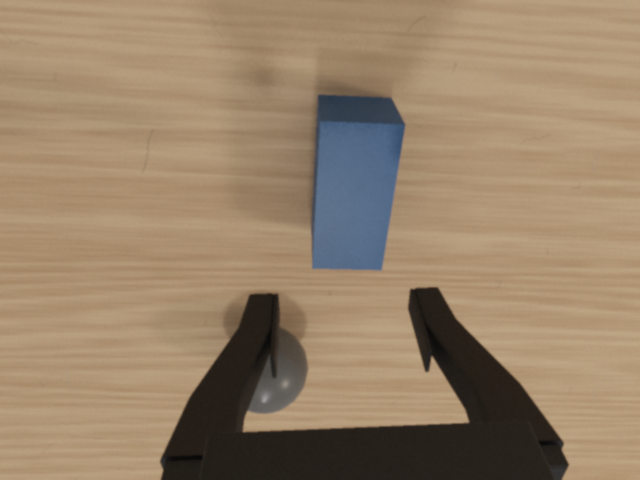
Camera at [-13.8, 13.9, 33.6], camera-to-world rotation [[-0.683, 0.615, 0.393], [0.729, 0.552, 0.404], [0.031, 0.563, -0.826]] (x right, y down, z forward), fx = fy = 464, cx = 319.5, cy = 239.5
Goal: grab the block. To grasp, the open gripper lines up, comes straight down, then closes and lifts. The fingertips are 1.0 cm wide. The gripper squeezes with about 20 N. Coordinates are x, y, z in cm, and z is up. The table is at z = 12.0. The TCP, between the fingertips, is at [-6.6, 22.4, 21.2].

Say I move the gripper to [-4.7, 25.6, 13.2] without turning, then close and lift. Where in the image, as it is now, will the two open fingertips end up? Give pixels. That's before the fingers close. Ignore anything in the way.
[307, 251] and [392, 248]

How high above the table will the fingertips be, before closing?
1.2 cm

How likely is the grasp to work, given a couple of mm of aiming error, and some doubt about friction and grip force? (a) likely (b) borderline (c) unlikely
b

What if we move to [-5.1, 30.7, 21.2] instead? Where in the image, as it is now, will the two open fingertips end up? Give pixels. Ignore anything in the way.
[401, 415] and [506, 411]

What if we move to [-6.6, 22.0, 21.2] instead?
[271, 297] and [401, 292]
